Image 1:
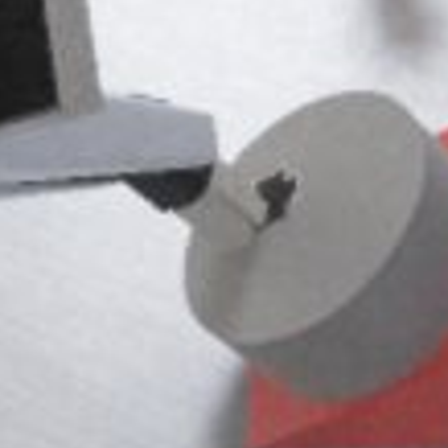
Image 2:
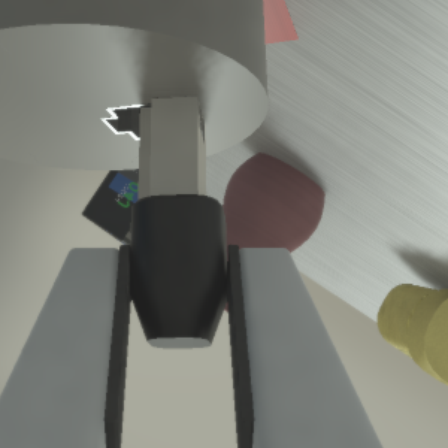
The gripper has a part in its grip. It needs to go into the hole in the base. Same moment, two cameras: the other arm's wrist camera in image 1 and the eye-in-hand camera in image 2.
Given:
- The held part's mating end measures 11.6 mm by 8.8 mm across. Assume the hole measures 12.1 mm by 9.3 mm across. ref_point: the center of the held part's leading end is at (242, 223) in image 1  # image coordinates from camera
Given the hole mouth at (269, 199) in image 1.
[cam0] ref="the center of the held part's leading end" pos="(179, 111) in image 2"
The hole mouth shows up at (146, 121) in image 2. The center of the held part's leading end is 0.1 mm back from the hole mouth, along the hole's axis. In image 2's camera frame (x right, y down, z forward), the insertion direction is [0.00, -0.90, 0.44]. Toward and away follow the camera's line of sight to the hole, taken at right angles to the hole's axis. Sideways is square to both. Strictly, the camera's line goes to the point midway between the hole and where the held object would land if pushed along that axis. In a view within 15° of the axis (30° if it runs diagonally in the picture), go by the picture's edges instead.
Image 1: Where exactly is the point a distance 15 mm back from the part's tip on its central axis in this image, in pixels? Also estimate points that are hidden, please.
(187, 177)
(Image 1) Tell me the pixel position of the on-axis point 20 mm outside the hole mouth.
(197, 136)
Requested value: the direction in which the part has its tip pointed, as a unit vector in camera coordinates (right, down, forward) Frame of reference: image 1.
[0.51, 0.49, 0.70]
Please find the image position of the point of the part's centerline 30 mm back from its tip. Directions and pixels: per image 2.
(179, 318)
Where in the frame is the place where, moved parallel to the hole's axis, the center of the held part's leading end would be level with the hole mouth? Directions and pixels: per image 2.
(179, 110)
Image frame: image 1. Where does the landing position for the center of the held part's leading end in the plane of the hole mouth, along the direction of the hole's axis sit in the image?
(242, 223)
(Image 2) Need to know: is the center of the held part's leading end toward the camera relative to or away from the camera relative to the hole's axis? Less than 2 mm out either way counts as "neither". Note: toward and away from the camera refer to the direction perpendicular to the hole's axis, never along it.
toward
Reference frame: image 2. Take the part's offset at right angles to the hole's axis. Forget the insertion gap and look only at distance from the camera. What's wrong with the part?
Too close to the camera.
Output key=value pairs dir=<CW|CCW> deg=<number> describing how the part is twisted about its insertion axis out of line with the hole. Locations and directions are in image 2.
dir=CW deg=9
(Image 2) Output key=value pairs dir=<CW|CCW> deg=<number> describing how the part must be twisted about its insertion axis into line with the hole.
dir=CCW deg=9
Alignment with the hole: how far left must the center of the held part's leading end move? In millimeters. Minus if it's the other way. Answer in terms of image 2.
+5
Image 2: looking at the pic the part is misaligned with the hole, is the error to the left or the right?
to the right
